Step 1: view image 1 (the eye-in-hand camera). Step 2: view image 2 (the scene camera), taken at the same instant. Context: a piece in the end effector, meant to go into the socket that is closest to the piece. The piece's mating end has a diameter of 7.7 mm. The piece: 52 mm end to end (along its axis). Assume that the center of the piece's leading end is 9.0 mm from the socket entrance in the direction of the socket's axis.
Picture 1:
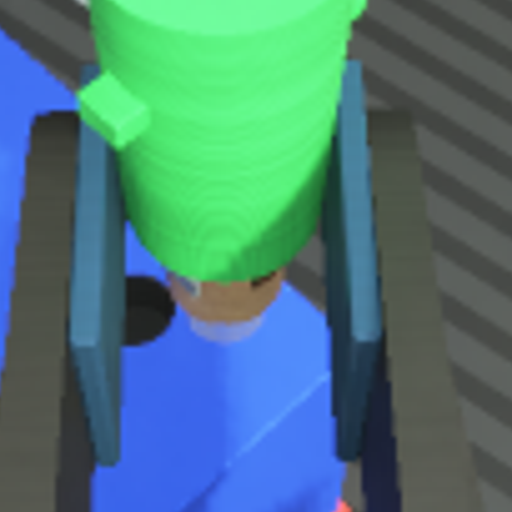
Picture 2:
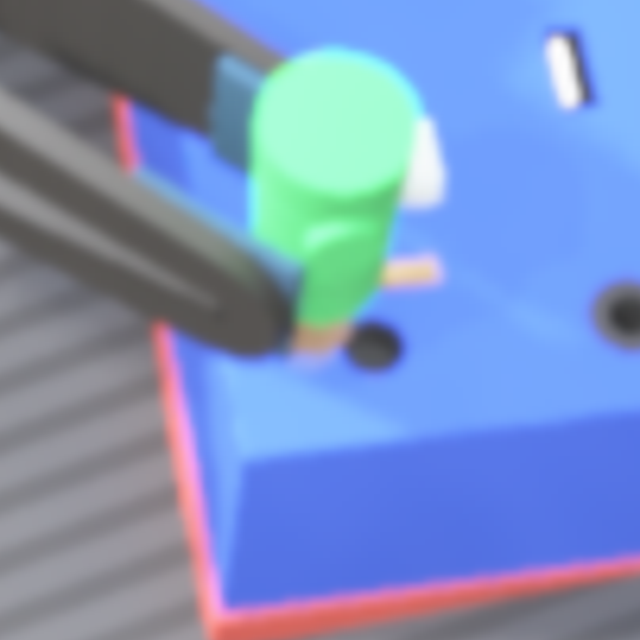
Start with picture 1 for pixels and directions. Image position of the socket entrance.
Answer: (133, 308)
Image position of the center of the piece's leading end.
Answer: (225, 308)
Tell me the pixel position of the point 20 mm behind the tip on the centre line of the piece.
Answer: (223, 191)
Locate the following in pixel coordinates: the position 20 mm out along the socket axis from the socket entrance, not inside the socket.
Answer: (118, 199)
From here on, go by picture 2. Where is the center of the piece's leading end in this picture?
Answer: (305, 344)
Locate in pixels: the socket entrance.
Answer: (373, 346)
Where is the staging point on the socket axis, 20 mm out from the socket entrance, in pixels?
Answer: (389, 266)
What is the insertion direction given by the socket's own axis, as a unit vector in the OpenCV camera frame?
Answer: [-0.15, 0.56, 0.81]
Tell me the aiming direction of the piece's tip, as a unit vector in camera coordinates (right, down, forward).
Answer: [-0.14, 0.56, 0.82]
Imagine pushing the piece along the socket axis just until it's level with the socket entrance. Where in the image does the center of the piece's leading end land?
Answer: (299, 379)
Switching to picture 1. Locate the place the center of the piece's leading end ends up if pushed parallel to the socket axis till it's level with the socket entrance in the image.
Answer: (226, 352)
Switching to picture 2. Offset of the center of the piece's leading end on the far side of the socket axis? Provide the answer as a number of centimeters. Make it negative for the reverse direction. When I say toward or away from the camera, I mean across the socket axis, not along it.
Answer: -0.65
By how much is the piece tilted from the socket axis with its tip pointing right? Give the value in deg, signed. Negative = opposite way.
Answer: 0
